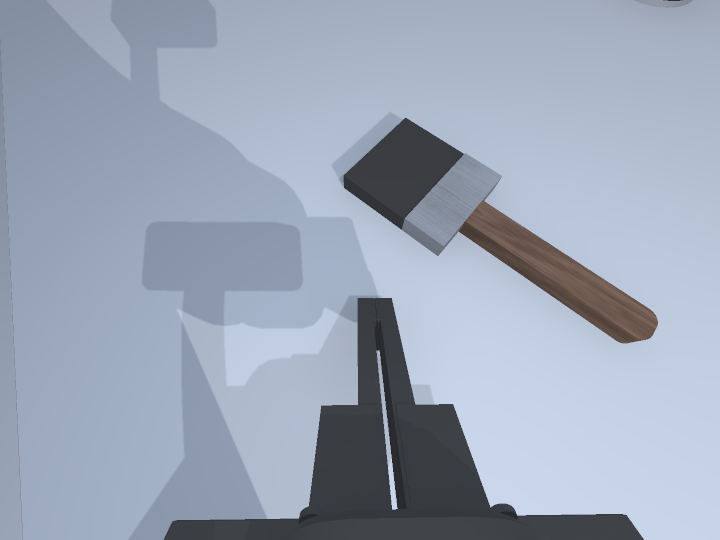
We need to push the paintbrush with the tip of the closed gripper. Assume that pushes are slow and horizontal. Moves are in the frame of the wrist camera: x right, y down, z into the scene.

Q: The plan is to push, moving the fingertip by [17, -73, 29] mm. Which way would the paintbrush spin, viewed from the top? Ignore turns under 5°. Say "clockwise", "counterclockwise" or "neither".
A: clockwise
